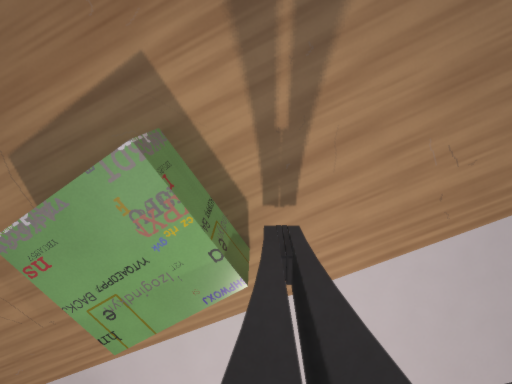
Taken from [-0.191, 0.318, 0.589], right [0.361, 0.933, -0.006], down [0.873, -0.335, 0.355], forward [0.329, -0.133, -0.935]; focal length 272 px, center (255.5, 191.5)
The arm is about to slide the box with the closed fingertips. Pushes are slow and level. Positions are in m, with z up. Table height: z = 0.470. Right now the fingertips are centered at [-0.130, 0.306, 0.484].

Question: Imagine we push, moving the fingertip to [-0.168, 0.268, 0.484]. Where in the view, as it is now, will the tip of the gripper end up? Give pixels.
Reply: [164, 191]

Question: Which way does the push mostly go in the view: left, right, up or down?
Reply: left

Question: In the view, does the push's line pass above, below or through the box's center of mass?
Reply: Above it

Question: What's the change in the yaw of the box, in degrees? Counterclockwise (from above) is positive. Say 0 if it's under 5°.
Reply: 18

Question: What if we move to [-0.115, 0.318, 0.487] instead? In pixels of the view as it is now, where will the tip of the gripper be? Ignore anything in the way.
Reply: [319, 259]
